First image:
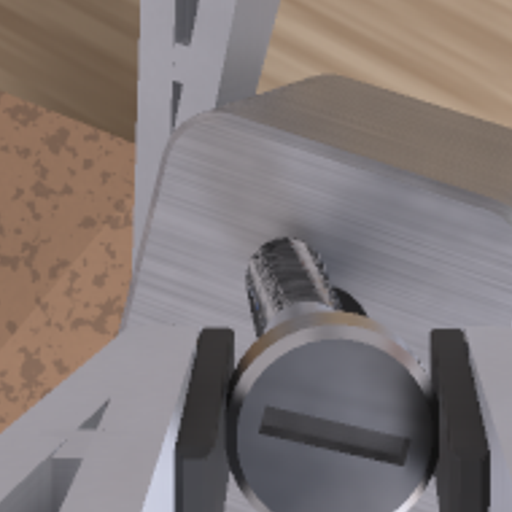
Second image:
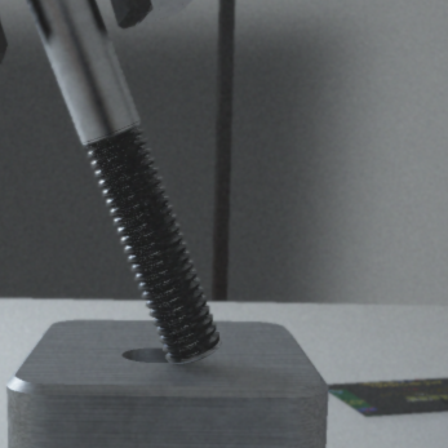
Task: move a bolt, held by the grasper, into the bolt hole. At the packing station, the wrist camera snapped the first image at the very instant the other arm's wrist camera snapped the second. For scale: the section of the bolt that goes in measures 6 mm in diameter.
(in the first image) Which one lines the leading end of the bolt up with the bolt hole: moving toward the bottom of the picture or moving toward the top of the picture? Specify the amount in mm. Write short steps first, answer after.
Tip at (284,275), bolt hole at (324,334)
Gap along the axis ≈ 1.1 mm
Pushed straight in, it lands at (289,272)
Its miss has a component of 59.0 px toward the top of the picture
Scale that way ≈ 13.19 px/mm
Offset = 59.0 / 13.19 = 4.5 mm
Final answer: 4.5 mm down
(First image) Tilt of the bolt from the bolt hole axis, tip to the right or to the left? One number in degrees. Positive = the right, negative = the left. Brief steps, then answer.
Tip at (284,275)
30 mm back along its center line: (316,375)
If it were straight, that would be at (124,377)
The difference has a component of 179.8 px to the right
At about 16.02 px/mm, that's 179.8 / 16.02 = 11.2 mm
Its back end leans asin(11.2 / 30) = 22° that way, so its tip points to the left
Final answer: -22
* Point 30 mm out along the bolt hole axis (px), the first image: (174,450)
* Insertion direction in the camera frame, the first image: [0.31, -0.06, 0.95]
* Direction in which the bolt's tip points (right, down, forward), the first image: [-0.07, -0.05, 1.00]
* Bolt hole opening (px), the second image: (157,355)
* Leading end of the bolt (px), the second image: (195,352)
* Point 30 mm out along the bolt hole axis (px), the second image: (160,54)
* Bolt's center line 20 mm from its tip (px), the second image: (122,162)
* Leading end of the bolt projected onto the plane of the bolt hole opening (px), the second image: (195,363)
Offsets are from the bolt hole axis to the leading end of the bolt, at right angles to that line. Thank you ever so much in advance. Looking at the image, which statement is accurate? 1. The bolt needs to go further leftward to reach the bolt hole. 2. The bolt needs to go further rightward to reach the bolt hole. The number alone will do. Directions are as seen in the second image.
1
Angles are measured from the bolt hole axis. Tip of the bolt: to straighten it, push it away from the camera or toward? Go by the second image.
Toward
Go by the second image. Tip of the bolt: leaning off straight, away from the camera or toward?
Away
